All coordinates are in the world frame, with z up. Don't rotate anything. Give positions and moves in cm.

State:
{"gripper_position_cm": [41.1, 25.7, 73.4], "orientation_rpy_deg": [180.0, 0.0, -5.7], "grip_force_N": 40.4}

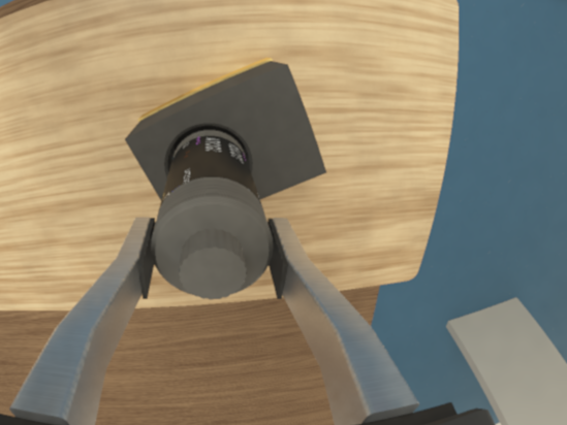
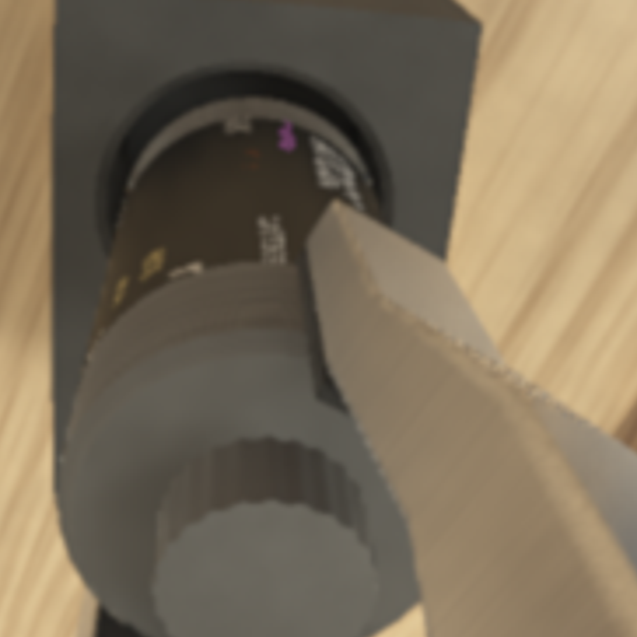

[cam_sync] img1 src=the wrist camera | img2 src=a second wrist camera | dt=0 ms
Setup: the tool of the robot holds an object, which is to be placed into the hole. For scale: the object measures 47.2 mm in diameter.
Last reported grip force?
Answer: 40.4 N
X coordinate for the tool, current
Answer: 41.1
